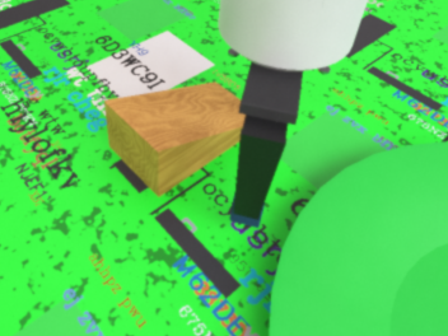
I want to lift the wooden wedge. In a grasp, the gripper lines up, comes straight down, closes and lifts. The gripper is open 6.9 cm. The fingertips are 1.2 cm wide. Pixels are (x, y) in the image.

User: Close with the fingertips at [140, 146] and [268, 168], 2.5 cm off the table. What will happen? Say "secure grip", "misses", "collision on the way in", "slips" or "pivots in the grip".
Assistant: collision on the way in
